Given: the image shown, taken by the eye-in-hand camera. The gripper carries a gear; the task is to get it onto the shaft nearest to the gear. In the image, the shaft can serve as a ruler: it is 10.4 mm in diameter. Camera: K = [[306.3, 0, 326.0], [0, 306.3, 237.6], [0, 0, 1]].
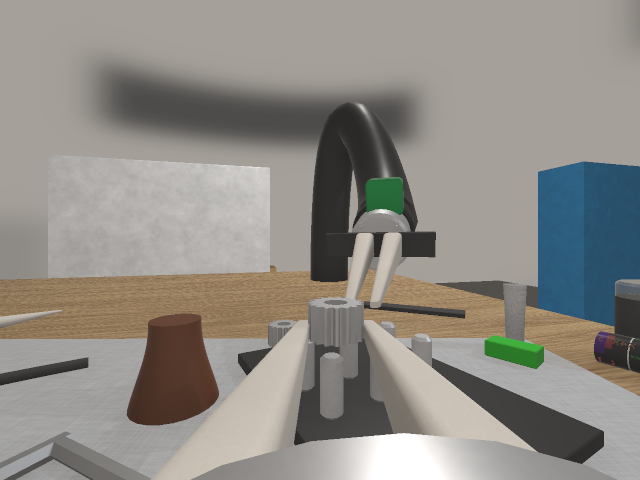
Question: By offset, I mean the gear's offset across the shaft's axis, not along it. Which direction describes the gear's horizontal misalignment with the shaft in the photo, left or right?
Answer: Right

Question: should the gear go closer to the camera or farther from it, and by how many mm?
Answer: closer to the camera, 4 mm

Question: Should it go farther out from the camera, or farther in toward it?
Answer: Farther in toward the camera, 4 mm.

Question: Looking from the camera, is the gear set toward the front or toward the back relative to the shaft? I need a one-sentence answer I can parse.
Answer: It is set toward the back.
